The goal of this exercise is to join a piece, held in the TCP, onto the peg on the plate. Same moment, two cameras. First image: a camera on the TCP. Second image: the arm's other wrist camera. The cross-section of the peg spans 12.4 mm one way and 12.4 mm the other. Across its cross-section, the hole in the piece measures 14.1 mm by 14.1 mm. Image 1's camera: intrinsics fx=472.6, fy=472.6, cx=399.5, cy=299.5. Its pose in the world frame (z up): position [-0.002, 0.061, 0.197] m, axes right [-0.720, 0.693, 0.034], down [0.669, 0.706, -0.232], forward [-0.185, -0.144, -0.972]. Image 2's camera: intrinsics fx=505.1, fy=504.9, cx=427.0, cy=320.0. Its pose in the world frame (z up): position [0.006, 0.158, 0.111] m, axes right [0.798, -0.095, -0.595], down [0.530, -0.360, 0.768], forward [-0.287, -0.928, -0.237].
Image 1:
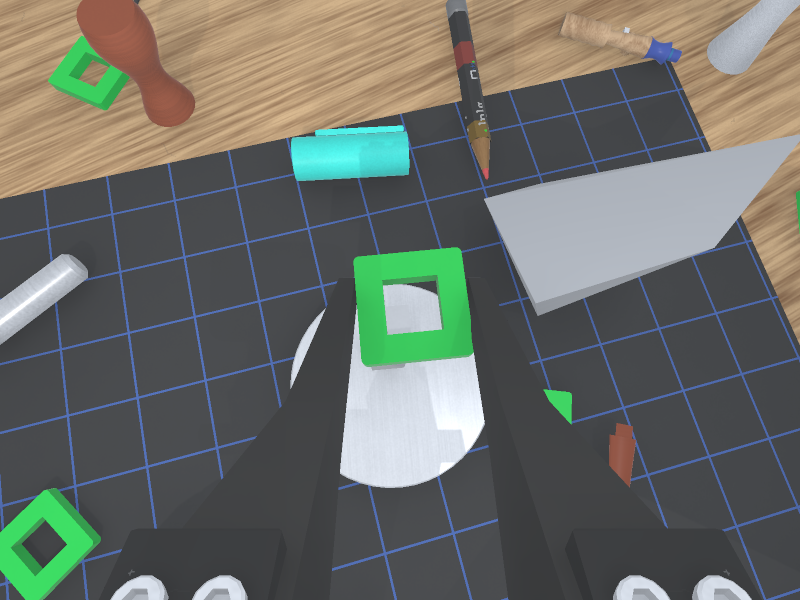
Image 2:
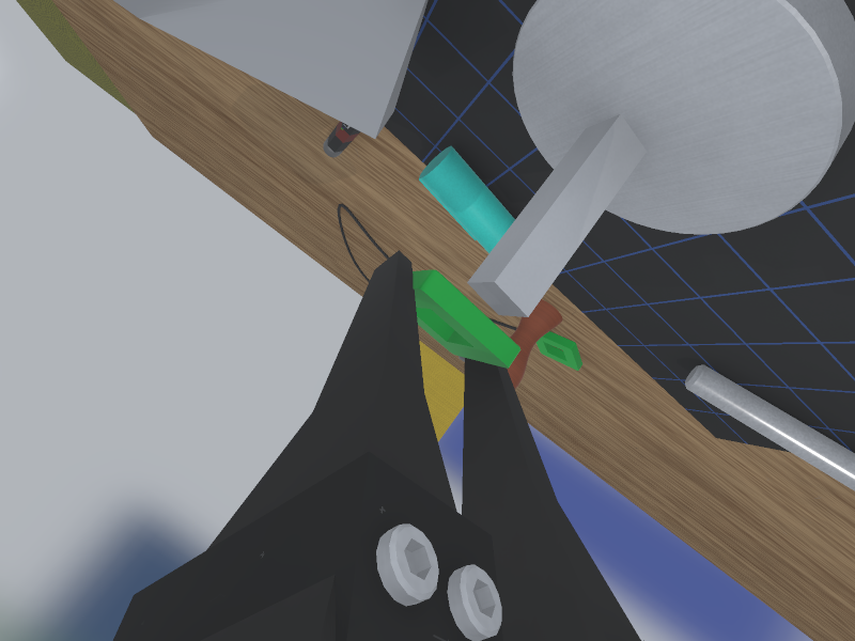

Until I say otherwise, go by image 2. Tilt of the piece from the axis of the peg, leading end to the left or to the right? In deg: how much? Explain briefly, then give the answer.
Leading end at (451, 308)
10 mm back along its center line: (427, 342)
If it were straight, that would be at (426, 341)
The difference has a component of 1.1 px to the right
At about 4.3 px/mm, that's 1.1 / 4.3 = 0.3 mm
Its back end leans asin(0.3 / 10) = 2° that way, so its leading end points to the left
Answer: left, 2°
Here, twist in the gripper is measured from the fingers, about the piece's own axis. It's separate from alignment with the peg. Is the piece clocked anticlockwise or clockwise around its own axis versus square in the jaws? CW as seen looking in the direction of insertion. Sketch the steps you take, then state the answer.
Across its leading end, its midline runs from (409, 270) to (490, 343)
Square in the fingers, that would run from (412, 270) to (487, 343)
So it's rolled about 6° anticlockwise
Answer: anticlockwise
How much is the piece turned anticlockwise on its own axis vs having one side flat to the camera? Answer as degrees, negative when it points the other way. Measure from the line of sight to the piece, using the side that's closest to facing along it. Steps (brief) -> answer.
Across its leading end, its midline runs from (409, 270) to (490, 343)
Square to the camera, that would run from (404, 274) to (499, 343)
So it's rolled about 23° clockwise
Answer: -23
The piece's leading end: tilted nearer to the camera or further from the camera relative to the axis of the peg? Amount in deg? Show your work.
If it were straight, the piece would be seen about 74° from end-on
It's seen about 75° from end-on
Its back end leans 75 - 74 = 1° further from the camera, so its leading end points nearer to the camera
Answer: nearer, 1°
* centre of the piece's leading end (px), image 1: (412, 309)
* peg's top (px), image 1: (388, 328)
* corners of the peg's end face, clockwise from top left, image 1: (363, 308), (408, 304), (412, 348), (367, 352)
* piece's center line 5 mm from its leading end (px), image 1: (412, 304)
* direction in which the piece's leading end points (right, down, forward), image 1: [0.00, 0.24, 0.97]
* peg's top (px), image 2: (496, 299)
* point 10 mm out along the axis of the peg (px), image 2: (472, 331)
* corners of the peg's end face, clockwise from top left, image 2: (466, 282), (494, 281), (528, 317), (498, 315)
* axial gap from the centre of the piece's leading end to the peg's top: 8.5 mm
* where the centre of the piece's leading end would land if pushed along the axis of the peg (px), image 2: (472, 281)
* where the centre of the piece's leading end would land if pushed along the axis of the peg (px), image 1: (410, 315)
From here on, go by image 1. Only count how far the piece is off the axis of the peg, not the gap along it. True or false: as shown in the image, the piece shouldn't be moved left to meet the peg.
False
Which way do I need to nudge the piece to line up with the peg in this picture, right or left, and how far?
Left, 6.2 mm
